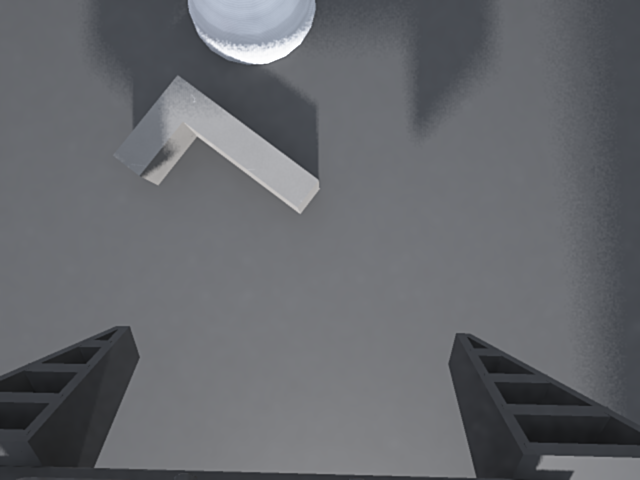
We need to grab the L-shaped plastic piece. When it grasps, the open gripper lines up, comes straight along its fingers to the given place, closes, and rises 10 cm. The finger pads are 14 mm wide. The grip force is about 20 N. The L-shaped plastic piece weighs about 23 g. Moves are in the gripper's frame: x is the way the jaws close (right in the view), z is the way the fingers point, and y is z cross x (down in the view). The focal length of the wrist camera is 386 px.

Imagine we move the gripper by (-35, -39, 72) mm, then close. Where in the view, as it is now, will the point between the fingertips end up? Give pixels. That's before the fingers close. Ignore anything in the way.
(222, 154)

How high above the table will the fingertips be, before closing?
11 mm

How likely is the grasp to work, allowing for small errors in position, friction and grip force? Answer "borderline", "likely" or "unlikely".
borderline

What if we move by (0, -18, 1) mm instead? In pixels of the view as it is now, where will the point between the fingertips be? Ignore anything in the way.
(291, 299)

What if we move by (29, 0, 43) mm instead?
(370, 270)

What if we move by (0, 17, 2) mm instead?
(295, 374)

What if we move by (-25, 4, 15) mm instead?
(228, 322)

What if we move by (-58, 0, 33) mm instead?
(153, 281)

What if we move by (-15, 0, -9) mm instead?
(240, 367)

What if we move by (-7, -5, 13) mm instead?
(275, 306)

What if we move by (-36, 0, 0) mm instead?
(182, 343)
